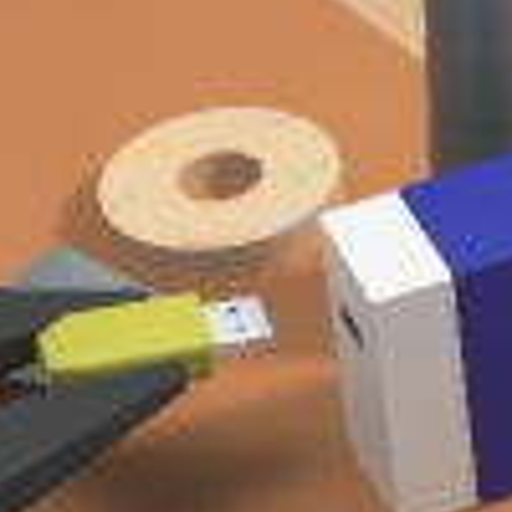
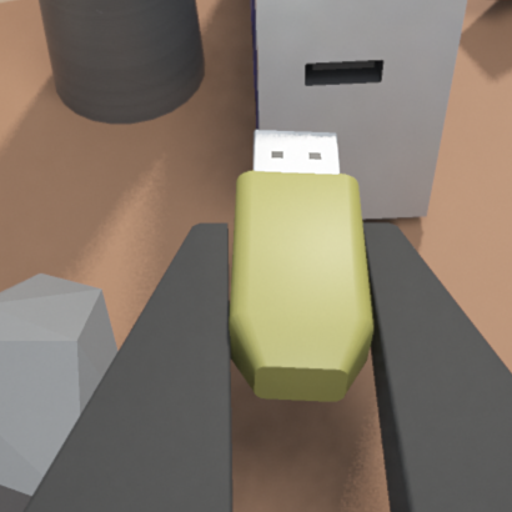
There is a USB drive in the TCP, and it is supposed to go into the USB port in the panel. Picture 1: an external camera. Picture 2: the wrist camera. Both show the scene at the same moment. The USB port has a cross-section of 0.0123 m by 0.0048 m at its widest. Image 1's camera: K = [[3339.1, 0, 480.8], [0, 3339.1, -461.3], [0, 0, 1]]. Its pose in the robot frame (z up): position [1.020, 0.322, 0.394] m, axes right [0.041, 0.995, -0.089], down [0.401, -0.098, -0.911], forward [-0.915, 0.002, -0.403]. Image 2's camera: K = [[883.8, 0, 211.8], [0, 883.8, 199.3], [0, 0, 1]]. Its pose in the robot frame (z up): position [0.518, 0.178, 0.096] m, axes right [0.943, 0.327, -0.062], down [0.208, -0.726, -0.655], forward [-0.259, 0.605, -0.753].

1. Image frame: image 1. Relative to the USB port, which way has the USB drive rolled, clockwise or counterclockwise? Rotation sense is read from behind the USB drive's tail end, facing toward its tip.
clockwise
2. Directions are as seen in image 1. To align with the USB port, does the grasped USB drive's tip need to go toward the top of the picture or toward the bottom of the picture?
down
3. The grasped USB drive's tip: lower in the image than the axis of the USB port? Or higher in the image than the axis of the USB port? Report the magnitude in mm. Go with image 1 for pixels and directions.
higher, 5 mm
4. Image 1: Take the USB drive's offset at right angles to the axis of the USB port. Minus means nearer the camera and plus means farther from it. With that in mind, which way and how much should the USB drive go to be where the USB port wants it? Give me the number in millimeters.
-7 mm
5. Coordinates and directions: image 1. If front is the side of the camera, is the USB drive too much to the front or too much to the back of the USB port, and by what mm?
Too much to the back, 7 mm.
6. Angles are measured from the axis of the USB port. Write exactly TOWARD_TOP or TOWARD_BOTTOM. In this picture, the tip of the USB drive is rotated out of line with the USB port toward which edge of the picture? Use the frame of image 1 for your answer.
TOWARD_BOTTOM
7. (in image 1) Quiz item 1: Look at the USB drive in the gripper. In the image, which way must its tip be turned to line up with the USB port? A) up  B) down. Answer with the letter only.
A
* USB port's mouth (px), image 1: (351, 324)
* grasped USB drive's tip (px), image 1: (265, 323)
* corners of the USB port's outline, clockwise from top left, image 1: (339, 296), (360, 332), (363, 352), (341, 317)
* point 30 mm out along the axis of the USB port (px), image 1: (201, 371)
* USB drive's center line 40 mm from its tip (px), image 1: (59, 360)
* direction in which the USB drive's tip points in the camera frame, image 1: [0.95, -0.10, 0.30]
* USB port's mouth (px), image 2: (343, 73)
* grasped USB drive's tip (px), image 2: (294, 142)
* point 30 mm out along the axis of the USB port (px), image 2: (365, 219)
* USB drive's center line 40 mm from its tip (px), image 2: (299, 362)
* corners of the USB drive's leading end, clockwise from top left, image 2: (254, 128), (336, 131), (333, 155), (253, 152)
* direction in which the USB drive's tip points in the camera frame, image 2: [0.05, -0.68, 0.74]
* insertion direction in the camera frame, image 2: [0.00, -0.75, 0.66]
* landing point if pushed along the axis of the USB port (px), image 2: (289, 77)
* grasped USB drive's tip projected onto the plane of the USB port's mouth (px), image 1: (336, 301)
